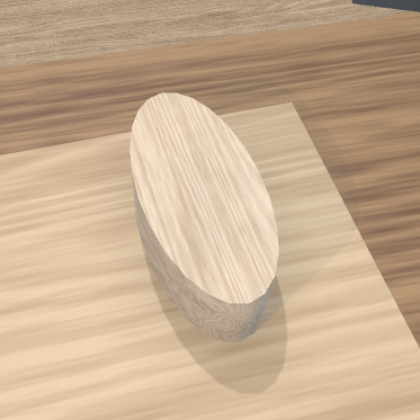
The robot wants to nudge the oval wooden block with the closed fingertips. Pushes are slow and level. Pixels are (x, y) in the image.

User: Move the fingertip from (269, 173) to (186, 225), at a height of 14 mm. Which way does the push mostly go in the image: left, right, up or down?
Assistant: left

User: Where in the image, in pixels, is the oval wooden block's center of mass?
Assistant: (197, 207)

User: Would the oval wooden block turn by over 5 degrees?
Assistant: No.
